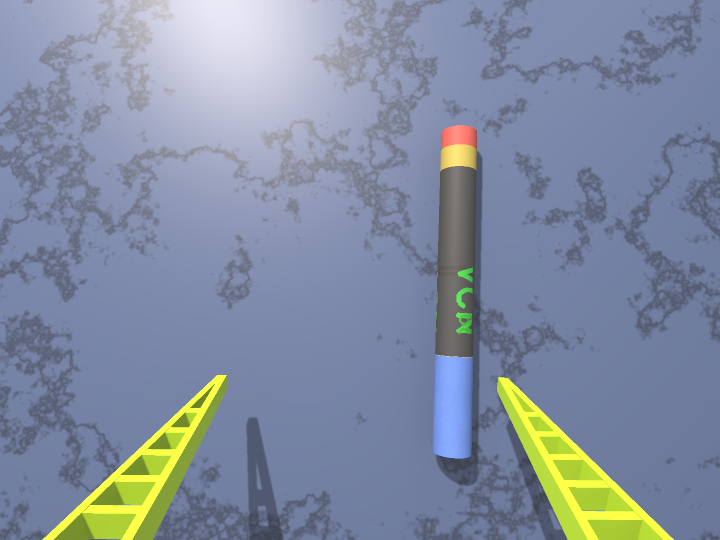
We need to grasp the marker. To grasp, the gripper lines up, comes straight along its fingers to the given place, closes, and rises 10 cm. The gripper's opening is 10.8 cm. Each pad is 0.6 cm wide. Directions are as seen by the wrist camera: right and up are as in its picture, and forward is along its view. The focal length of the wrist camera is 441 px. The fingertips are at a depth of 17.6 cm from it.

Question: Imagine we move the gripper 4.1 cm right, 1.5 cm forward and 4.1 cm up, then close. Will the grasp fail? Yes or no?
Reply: No

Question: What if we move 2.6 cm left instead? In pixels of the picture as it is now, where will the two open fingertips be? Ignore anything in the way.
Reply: [161, 381] and [431, 384]

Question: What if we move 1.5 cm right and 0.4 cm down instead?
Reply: [265, 391] and [536, 394]

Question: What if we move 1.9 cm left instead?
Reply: [180, 381] and [450, 384]

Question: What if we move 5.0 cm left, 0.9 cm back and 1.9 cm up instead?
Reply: [87, 337] and [371, 340]
